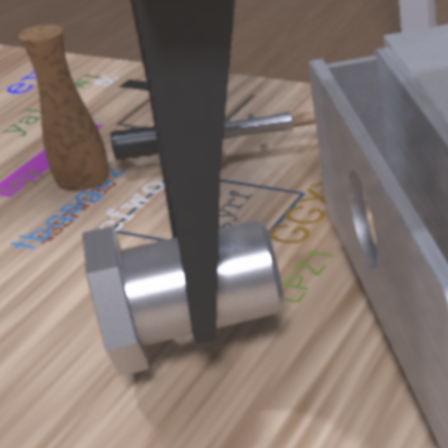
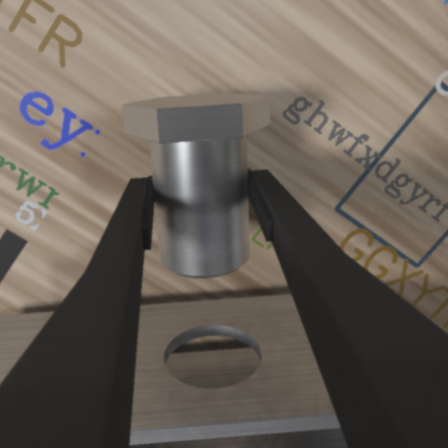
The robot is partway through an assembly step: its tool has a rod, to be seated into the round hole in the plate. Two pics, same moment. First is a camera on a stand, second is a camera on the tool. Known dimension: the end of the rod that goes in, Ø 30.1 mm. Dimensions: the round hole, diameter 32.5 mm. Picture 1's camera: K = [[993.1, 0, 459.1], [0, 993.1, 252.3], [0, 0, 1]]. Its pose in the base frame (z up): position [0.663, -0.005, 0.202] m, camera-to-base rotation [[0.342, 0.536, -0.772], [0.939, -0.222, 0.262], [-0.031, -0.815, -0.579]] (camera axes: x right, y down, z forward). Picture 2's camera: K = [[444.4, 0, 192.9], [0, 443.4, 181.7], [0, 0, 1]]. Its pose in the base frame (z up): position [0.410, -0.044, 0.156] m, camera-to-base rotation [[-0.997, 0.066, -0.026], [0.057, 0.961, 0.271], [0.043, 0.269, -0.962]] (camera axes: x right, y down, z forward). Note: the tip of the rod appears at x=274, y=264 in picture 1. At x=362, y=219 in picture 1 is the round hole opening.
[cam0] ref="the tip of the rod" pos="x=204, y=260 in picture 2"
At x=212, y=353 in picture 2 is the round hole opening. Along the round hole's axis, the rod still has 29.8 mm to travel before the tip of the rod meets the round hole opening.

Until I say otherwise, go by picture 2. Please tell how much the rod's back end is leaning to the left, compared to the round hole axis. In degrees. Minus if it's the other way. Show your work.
Leading end at x=204, y=260
50 mm back along its center line: x=196, y=110
If it were straight, that would be at x=196, y=110
The difference has a component of 0.0 px to the right
At about 3.28 px/mm, that's 0.0 / 3.28 = 0.0 mm
Its back end leans asin(0.0 / 50) = 0° that way
Final answer: 0
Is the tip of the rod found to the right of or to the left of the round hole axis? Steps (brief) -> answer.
Leading end at x=204, y=260, round hole at x=212, y=353
Gap along the axis ≈ 29.8 mm
Pushed straight in, it lands at x=208, y=337
Its miss has a component of 2.7 px to the left
Scale that way ≈ 2.91 px/mm
Offset = 2.7 / 2.91 = 0.9 mm
Final answer: Left
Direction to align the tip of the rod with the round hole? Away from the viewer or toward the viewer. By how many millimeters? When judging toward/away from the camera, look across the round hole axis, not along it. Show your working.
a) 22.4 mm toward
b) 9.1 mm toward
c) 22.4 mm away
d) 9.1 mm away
Picture 2: leading end at x=204, y=260, round hole at x=212, y=353
Picture 1: leading end at x=274, y=264, round hole at x=362, y=219
Let g be the gap along the axis, d the offset away from picture 2's camera, and s the offset to the right in picture 2
s ≈ -0.9 mm
In picture 2 it looks 29.3 mm out along the axis: 0.8 g + 0.6 d = 29.3
In picture 1 it looks 7.9 mm across the axis (down is positive): 0.81 d - 0.59 s = 7.9
Solving: g = 29.8 mm, d = 9.1 mm
Final answer: b
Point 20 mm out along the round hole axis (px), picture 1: x=300, y=233
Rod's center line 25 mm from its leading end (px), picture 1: x=194, y=283
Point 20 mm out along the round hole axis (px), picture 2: x=209, y=300
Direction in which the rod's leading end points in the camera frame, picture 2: [0.06, 0.96, 0.27]
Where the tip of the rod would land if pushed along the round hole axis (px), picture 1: x=365, y=243
